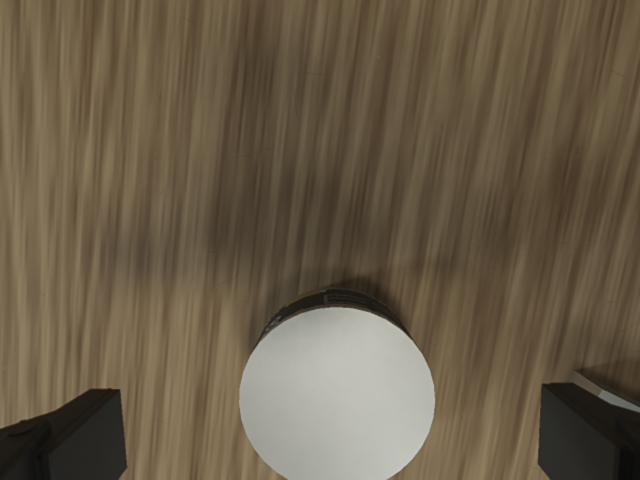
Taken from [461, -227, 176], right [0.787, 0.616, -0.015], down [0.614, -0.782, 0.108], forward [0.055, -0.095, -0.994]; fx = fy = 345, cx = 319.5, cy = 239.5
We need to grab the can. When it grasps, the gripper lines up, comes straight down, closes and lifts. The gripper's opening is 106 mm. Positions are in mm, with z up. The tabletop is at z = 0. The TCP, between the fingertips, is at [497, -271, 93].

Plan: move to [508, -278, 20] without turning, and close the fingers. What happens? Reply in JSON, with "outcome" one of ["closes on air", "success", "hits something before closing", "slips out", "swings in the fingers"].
{"outcome": "success"}

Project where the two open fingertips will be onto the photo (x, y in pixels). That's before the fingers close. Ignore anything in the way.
[225, 351] and [449, 348]

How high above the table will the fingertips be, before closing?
20 mm
